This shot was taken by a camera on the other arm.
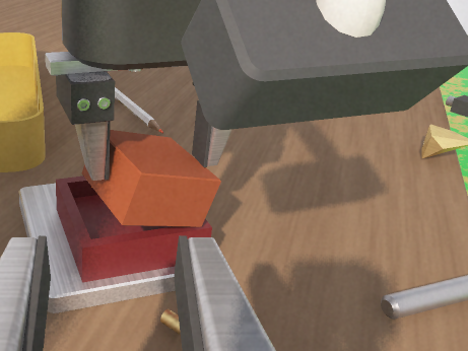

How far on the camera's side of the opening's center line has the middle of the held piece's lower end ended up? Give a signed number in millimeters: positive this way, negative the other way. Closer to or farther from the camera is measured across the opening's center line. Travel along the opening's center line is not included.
13
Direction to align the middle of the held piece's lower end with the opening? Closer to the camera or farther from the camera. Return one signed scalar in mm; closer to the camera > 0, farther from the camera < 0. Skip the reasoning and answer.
-13
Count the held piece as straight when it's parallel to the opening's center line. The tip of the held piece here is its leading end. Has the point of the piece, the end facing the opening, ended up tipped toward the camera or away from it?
Toward the camera
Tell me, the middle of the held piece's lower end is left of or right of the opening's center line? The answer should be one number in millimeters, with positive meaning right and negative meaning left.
5
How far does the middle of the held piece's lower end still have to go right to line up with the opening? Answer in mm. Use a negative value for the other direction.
-5
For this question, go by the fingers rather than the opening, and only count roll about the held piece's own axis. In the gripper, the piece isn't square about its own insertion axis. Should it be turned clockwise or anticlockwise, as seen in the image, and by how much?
clockwise, 10°
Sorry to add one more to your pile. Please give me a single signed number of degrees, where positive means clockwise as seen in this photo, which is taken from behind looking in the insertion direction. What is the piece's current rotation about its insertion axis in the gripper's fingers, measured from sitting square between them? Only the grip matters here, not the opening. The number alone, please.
-10
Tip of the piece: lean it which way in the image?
Right
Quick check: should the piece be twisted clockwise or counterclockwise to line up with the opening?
clockwise
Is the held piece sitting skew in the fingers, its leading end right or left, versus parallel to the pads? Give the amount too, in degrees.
Left, 18 deg
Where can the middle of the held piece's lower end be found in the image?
(139, 200)
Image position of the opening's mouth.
(128, 201)
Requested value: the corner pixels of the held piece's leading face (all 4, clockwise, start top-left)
(82, 175), (153, 180), (199, 227), (122, 225)
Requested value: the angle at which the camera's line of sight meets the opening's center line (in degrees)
58 deg
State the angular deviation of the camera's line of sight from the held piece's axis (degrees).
65 deg
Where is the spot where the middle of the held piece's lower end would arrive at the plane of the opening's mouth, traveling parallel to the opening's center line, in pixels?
(138, 216)
